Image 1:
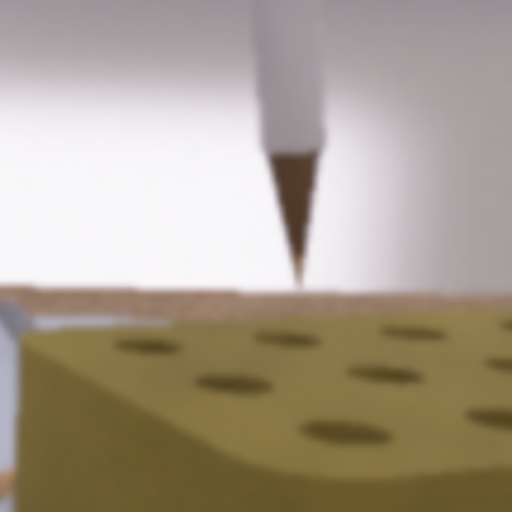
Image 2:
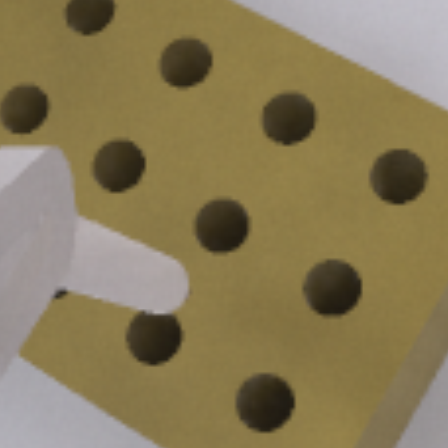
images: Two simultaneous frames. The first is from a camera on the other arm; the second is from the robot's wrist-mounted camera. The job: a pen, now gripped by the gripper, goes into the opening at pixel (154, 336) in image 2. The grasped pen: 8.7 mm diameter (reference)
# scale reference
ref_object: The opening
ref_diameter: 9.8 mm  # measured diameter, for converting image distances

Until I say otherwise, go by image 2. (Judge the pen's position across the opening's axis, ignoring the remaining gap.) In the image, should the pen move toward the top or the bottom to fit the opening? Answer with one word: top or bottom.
bottom
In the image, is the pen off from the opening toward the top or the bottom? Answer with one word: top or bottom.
top
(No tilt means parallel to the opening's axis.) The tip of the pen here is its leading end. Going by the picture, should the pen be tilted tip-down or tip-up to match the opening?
tip-down
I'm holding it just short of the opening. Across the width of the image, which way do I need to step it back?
To the left.
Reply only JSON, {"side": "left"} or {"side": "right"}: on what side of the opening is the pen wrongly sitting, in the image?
{"side": "right"}
